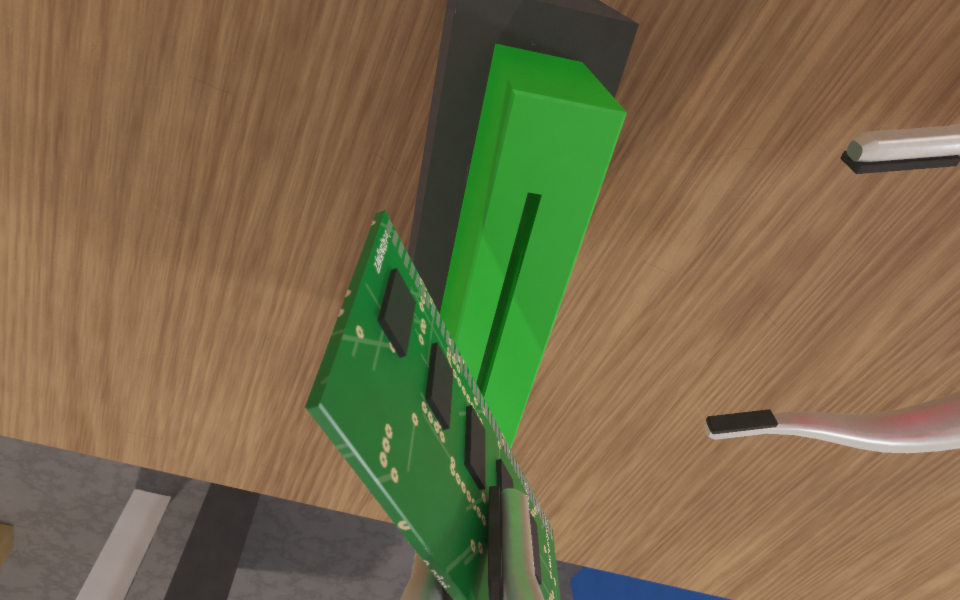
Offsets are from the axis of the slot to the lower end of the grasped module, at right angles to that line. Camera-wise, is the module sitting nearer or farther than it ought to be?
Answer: nearer

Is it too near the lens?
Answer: Yes

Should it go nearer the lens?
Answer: No

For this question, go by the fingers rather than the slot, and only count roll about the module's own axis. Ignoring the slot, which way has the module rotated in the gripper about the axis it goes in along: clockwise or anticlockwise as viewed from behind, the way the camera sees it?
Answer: anticlockwise

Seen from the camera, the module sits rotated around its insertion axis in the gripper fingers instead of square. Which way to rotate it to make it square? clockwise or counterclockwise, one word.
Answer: clockwise

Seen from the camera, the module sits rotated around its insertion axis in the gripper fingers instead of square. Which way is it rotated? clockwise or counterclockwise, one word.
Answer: counterclockwise

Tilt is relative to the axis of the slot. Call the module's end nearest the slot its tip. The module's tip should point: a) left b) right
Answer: a

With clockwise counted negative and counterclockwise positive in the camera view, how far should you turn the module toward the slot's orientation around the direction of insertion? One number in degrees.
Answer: -33°
